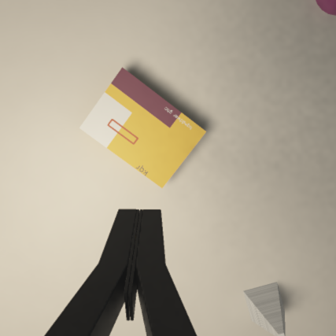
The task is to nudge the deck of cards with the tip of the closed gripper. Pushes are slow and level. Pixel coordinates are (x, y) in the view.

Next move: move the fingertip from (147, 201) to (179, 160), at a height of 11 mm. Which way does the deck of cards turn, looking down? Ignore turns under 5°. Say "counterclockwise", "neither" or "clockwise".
counterclockwise
